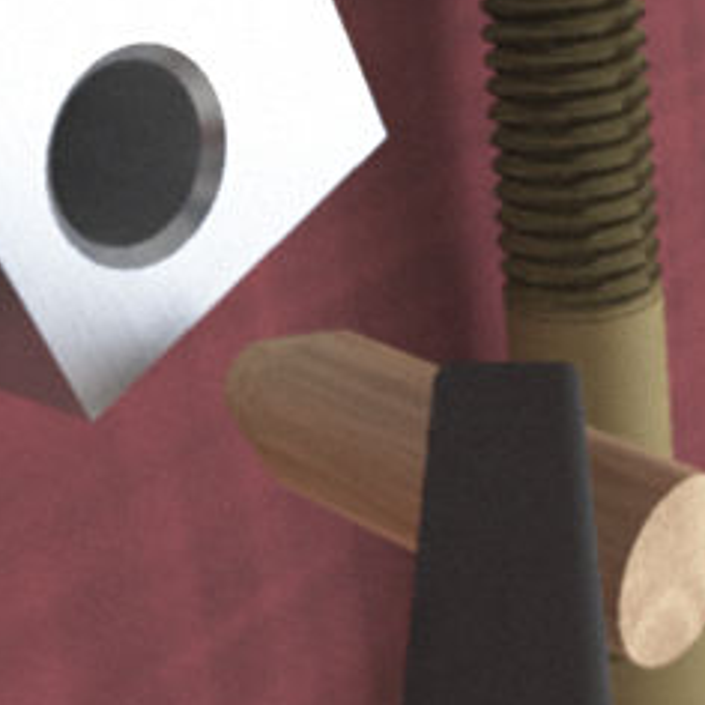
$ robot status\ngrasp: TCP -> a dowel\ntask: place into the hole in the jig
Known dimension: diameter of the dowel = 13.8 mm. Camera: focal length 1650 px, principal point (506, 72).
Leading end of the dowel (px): (258, 381)

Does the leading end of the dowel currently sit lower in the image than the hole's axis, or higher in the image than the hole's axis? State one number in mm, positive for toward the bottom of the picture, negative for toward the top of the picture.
16

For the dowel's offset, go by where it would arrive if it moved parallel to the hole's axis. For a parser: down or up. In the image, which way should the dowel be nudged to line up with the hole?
up

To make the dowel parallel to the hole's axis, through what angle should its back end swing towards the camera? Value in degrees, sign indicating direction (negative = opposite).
-1
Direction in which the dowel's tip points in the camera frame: [-0.75, -0.17, 0.64]
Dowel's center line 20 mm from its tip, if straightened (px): (430, 432)

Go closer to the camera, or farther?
Closer.

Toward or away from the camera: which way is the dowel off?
Away from the camera
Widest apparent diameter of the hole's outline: 193 px
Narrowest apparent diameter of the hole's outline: 149 px
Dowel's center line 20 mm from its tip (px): (420, 454)
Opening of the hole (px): (141, 155)
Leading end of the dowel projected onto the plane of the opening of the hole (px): (244, 377)

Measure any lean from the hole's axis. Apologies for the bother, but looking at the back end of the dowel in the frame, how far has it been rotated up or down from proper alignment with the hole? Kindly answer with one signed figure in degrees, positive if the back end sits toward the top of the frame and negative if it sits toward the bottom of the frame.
-5°

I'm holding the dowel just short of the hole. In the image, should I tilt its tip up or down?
Down
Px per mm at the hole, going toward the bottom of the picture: 12.3
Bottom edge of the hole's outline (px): (115, 249)
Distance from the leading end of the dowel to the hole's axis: 24 mm
